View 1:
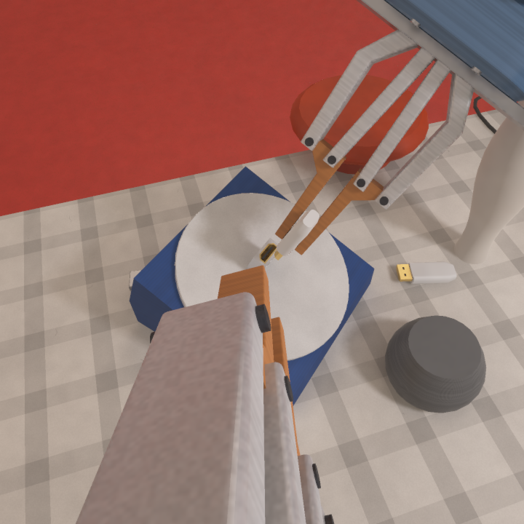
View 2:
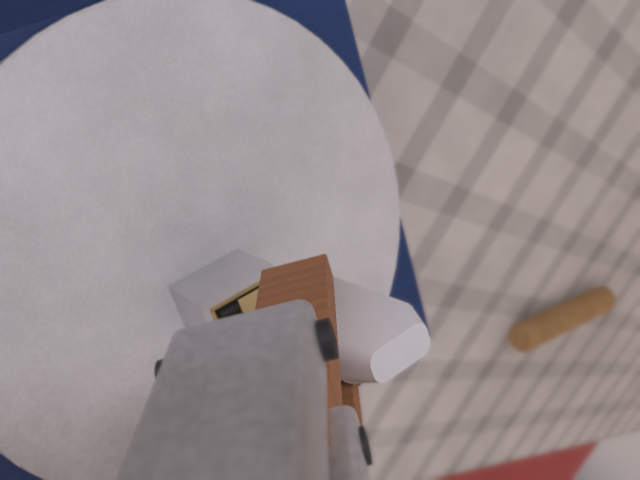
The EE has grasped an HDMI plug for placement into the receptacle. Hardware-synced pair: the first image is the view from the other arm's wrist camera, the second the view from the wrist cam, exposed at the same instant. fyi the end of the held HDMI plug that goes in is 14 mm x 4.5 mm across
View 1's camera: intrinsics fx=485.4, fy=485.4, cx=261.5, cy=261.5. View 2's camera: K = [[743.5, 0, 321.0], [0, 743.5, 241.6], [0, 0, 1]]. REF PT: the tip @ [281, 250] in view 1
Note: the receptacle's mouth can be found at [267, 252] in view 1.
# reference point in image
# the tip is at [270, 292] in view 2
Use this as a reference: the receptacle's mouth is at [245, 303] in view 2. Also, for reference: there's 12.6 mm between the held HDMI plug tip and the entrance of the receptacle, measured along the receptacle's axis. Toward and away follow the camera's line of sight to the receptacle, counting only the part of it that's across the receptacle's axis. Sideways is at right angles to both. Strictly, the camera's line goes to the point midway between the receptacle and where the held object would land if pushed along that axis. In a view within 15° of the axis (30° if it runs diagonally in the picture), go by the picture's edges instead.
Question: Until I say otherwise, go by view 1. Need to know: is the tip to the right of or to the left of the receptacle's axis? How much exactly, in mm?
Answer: Right, 6.0 mm

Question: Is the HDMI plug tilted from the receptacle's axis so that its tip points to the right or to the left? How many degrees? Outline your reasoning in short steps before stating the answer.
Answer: Tip at [281, 250]
30 mm back along its center line: [301, 228]
If it were straight, that would be at [299, 227]
The difference has a component of 2.5 px to the right
At about 1.82 px/mm, that's 2.5 / 1.82 = 1.4 mm
Its rear end leans asin(1.4 / 30) = 3° that way, so its tip points to the left
So: Left, 3°

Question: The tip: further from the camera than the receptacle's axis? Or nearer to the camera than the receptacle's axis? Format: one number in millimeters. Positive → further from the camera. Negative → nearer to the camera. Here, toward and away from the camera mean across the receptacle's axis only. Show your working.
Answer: View 1: tip at [281, 250], receptacle at [267, 252]
View 2: tip at [270, 292], receptacle at [245, 303]
Let g be the gap along the axis, d the offset away from view 1's camera, and s the offset to the right in view 1
s ≈ 6.0 mm
In view 1 it looks 5.5 mm out along the axis: 0.53 g + 0.85 d - 0.02 s = 5.5
In view 2 it looks 3.3 mm out along the axis: 0.55 g - 0.46 d - 0.7 s = 3.3
Solving: g = 12.6 mm, d = -1.2 mm
So: -1.2
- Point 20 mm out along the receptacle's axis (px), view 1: [278, 237]
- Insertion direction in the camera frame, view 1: [-0.30, 0.41, 0.86]
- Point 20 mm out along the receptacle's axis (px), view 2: [294, 331]
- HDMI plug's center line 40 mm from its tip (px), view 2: [392, 349]
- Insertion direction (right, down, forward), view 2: [-0.56, -0.20, 0.80]
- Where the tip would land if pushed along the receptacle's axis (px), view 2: [240, 278]
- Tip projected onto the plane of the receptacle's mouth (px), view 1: [274, 259]
